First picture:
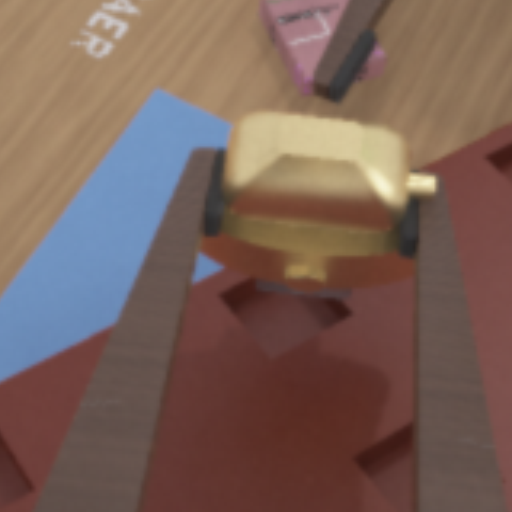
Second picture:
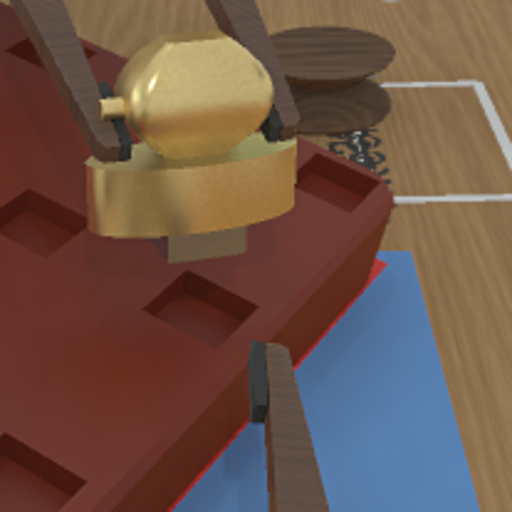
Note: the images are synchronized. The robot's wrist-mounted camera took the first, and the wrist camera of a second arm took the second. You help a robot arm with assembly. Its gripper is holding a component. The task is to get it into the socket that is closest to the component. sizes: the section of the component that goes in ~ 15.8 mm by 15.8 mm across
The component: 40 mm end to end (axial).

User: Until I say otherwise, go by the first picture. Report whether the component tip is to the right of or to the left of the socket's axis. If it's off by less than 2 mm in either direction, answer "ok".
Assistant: Right
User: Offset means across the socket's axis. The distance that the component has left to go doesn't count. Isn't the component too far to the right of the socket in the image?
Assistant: Yes
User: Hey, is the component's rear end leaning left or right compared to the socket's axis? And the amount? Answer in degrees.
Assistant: Right, 3 deg
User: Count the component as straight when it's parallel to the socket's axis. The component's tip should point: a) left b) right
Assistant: b
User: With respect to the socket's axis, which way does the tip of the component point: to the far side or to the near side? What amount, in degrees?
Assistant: Far side, 16 deg
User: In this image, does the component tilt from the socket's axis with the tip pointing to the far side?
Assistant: Yes
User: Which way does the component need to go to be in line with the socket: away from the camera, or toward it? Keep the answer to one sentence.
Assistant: It needs to go away from the camera.
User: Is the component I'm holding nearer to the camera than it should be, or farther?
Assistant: It's nearer than it should be.
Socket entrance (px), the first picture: (285, 304)
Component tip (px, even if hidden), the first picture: (307, 254)
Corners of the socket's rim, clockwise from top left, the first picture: (217, 294), (298, 252), (354, 313), (271, 359)
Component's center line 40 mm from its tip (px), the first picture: (320, 138)
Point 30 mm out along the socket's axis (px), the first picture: (282, 188)
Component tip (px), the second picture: (192, 244)
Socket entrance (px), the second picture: (201, 308)
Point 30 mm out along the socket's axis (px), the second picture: (228, 186)
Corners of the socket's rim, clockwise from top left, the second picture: (141, 309), (186, 269), (259, 306), (216, 349)
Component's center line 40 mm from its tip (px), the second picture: (193, 37)
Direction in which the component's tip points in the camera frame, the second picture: [0.02, 0.88, 0.47]
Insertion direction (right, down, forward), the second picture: [-0.14, 0.73, 0.66]
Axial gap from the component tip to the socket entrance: 15.7 mm
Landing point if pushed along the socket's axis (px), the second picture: (179, 305)
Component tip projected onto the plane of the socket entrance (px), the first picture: (308, 311)
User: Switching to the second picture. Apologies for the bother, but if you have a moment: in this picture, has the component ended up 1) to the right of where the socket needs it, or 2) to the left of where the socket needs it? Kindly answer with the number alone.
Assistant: 2
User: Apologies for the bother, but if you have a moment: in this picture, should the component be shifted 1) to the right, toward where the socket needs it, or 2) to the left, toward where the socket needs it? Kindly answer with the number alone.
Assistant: 1
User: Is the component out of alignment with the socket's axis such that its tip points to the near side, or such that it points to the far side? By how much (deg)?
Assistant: Near side, 13 deg
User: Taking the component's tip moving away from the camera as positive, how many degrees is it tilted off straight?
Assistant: -13°
